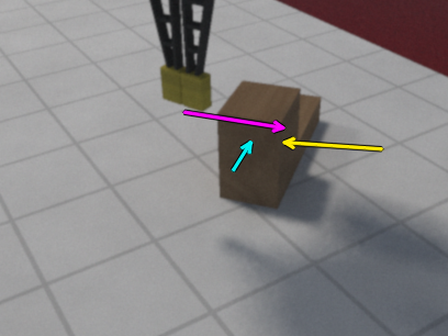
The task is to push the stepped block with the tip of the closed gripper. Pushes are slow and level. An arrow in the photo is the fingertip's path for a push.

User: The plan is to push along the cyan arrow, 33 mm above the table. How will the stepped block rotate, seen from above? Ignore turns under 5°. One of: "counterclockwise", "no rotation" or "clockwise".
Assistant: no rotation
